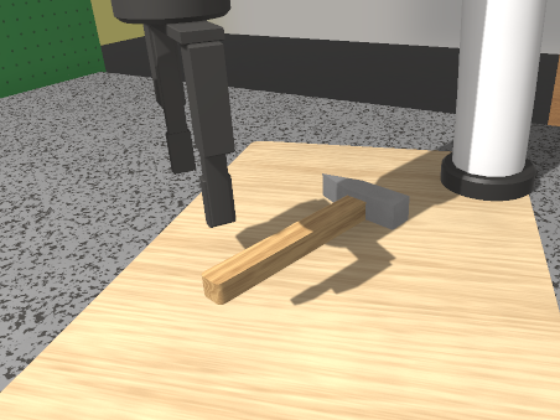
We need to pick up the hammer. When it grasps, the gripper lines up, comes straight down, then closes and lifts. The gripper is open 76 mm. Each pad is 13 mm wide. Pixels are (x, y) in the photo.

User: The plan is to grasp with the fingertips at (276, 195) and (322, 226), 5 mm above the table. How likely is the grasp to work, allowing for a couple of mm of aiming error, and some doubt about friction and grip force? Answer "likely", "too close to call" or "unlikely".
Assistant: unlikely
